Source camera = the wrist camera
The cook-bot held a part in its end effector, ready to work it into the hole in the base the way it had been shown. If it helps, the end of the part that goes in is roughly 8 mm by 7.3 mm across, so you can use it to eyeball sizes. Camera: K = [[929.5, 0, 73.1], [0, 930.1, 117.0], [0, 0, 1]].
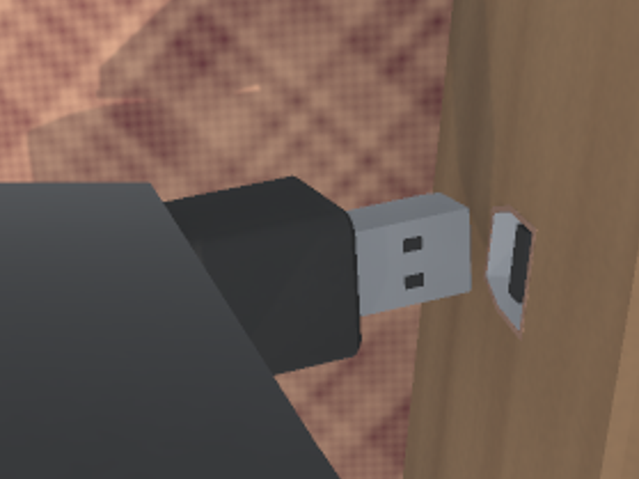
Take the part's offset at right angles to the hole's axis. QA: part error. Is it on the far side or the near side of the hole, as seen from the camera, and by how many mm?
Far side, 5.8 mm
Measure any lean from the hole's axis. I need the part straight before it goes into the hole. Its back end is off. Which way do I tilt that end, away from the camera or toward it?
Away from the camera.
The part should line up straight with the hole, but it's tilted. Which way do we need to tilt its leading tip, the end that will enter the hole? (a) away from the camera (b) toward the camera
b
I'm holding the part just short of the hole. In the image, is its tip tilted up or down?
Up
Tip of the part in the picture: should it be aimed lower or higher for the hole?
lower
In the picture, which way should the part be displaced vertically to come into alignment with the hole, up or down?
Down
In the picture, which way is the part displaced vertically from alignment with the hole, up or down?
Up
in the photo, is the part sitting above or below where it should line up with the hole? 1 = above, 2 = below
1
